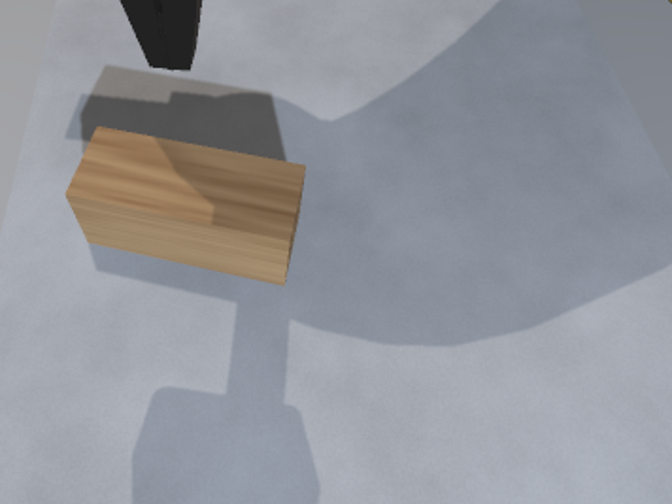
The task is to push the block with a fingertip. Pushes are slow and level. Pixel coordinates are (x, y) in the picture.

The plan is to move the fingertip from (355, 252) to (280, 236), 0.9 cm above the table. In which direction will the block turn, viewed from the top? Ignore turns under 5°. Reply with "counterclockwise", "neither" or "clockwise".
neither
